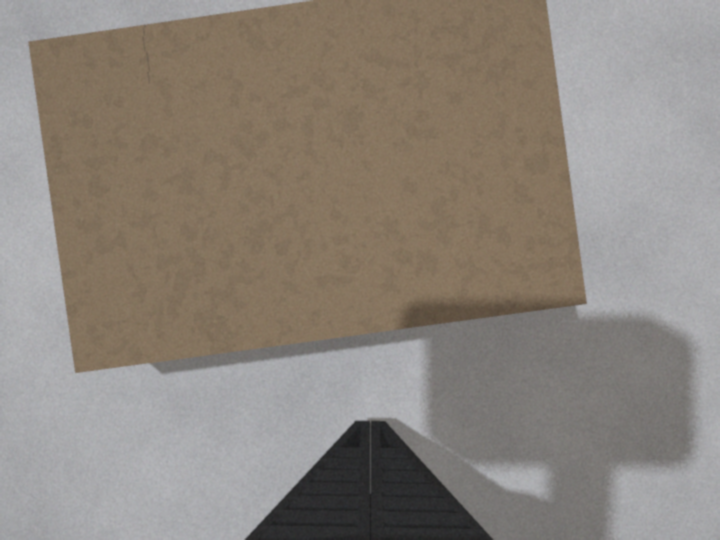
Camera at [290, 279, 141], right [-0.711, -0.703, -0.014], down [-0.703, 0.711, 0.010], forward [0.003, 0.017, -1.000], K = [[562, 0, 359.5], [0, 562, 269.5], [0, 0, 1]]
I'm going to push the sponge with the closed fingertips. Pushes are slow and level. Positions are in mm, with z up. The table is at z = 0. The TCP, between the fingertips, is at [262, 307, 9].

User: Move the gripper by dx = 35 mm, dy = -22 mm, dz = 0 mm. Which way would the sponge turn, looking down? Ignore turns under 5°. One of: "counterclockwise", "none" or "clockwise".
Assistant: none

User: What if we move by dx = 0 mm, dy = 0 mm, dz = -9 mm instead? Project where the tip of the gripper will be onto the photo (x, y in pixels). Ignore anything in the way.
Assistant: [370, 421]
